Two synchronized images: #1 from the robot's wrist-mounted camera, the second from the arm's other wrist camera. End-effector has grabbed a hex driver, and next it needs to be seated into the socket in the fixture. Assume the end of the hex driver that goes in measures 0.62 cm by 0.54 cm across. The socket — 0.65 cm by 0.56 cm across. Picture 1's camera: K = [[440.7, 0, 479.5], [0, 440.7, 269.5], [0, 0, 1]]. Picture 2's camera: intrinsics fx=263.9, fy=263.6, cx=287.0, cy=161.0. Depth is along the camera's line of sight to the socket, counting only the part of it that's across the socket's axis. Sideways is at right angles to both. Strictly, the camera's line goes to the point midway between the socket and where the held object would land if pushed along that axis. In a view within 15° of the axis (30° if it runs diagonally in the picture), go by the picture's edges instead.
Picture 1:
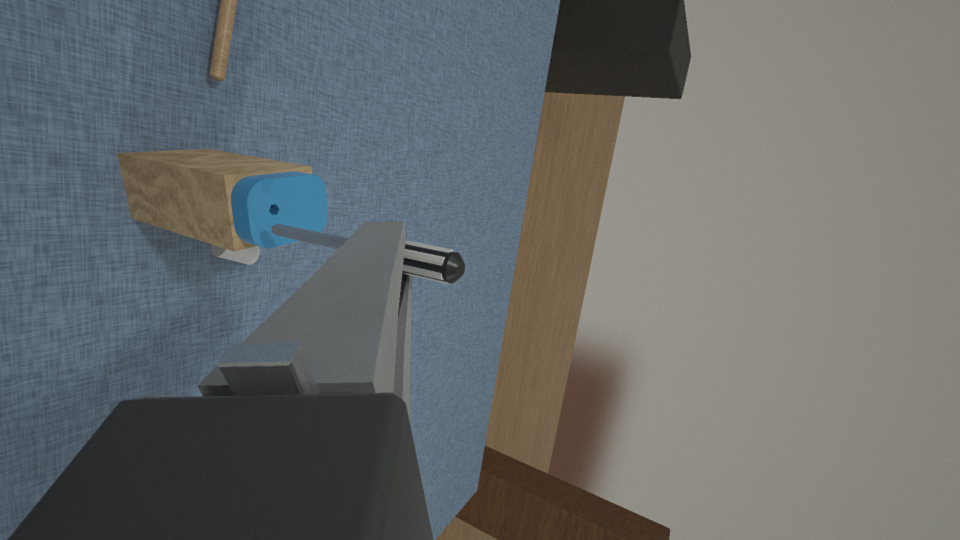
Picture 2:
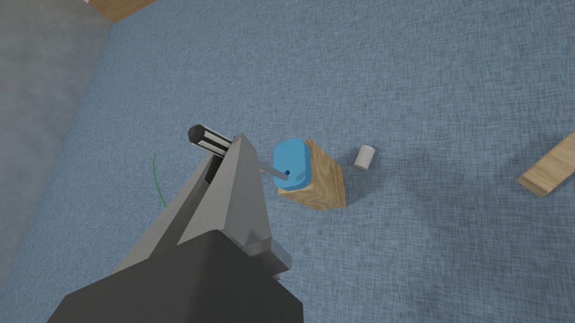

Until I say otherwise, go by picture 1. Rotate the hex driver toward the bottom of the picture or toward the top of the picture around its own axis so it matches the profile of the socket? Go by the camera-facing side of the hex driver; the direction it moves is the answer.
Up
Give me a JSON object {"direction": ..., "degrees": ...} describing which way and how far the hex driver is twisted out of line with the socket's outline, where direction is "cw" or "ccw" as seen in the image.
{"direction": "ccw", "degrees": 16}
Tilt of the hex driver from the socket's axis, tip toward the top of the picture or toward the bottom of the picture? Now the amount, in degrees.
Down, 2 degrees
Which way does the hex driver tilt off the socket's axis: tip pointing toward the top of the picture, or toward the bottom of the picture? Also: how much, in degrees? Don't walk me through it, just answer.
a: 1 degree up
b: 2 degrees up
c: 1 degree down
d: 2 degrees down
d
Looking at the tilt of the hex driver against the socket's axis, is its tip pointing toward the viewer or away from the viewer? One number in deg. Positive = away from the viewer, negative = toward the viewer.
1
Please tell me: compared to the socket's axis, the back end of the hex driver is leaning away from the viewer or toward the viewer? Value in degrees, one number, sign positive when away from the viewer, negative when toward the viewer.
-1
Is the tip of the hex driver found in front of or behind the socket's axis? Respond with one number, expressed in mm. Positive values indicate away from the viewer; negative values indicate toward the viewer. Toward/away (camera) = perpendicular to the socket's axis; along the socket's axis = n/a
-7.1
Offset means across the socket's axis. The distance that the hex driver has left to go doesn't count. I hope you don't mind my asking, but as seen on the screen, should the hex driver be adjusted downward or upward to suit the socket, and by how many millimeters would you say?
Upward, 9.8 mm
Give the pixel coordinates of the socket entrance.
[274, 209]
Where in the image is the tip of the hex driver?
[275, 229]
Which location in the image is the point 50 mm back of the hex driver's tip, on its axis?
[348, 244]
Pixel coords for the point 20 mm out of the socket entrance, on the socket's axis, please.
[300, 216]
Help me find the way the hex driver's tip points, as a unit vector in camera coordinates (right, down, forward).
[-0.87, -0.19, 0.45]
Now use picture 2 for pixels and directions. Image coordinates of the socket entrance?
[287, 172]
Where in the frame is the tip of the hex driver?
[286, 177]
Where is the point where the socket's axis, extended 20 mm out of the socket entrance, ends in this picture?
[276, 166]
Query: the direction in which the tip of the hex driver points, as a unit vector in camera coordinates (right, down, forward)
[0.52, 0.31, 0.79]
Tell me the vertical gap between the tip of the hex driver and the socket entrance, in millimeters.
13.2 mm
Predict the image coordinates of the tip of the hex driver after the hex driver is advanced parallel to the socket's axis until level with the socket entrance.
[292, 181]
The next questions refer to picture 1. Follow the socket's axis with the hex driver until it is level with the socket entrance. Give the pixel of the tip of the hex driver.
[258, 224]
